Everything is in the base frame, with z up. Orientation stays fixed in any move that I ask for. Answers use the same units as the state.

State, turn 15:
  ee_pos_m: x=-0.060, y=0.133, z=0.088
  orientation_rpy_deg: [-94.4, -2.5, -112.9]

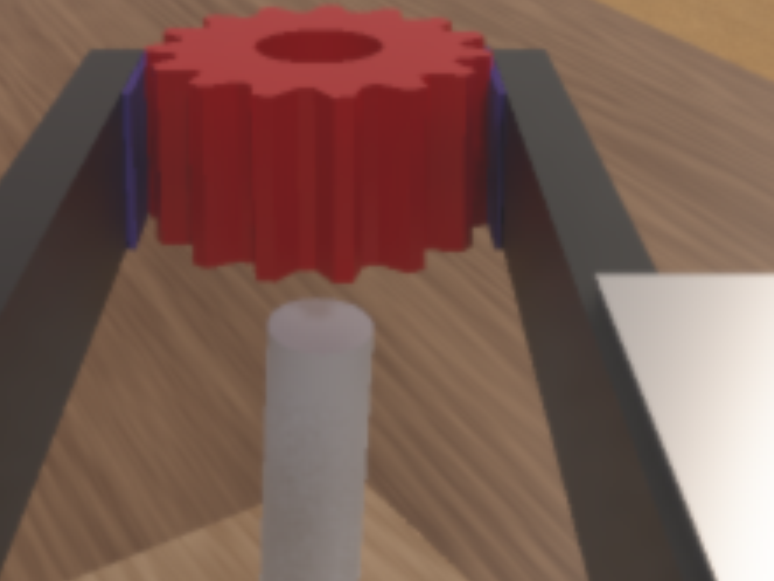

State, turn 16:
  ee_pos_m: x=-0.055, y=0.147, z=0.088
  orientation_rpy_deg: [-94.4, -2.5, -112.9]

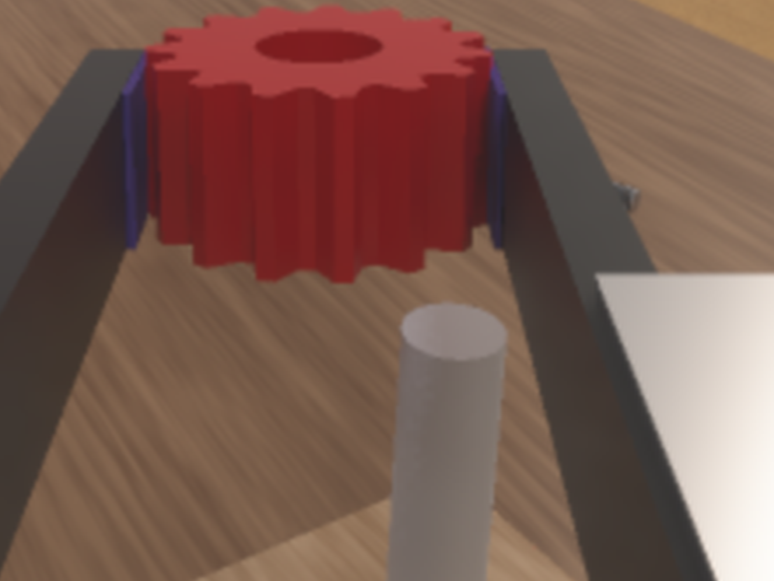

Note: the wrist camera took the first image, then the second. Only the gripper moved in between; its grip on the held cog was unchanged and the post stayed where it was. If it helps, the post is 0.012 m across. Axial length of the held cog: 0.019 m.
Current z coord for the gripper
0.088 m
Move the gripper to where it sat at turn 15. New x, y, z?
x=-0.060, y=0.133, z=0.088
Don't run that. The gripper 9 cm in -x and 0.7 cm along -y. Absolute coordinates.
x=-0.145, y=0.140, z=0.088
